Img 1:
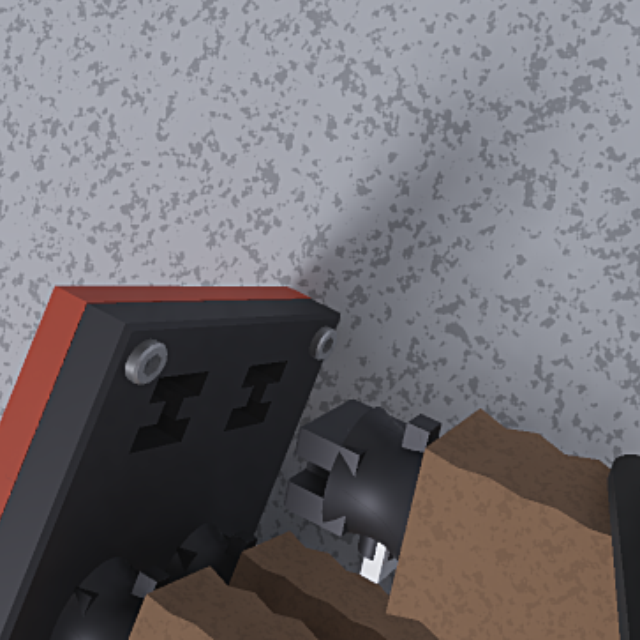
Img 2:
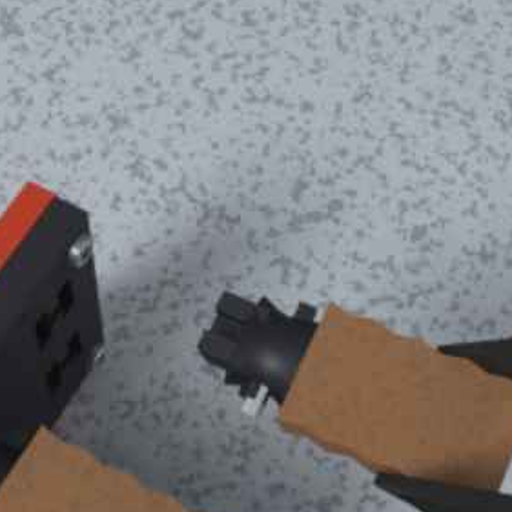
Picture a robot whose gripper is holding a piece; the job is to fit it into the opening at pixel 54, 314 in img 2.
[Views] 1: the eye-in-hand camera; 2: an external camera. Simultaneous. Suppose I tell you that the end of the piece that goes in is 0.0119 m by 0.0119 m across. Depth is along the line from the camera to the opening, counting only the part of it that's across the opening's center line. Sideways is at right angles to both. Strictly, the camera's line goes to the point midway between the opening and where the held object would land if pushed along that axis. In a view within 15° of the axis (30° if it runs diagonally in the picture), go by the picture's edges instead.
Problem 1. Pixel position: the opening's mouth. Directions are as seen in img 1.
[170, 410]

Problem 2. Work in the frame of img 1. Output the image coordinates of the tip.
[317, 450]

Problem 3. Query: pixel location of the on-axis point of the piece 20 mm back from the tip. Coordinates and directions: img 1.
[440, 509]

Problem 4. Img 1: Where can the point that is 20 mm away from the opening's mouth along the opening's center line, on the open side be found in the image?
[272, 466]

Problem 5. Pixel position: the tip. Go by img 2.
[213, 326]

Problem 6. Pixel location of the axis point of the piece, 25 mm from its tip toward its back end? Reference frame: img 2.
[335, 379]

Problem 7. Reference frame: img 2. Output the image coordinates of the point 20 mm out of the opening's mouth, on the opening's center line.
[143, 361]

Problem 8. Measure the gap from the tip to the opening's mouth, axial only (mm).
30.3

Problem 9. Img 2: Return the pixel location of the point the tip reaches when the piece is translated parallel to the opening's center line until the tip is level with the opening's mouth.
[76, 255]

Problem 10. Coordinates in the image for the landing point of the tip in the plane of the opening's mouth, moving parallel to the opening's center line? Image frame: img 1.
[149, 361]

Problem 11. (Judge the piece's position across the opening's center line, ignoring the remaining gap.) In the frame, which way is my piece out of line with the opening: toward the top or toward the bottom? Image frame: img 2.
top

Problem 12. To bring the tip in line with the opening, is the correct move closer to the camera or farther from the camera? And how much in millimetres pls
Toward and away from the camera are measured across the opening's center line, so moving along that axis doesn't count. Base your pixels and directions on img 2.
6.0 mm farther

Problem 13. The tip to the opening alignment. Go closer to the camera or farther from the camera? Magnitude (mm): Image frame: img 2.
6.0 mm farther

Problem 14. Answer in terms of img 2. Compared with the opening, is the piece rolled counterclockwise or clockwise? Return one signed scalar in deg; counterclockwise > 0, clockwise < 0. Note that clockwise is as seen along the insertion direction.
14

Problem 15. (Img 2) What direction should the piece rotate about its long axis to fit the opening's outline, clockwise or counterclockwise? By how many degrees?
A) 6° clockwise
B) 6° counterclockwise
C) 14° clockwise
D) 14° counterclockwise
C
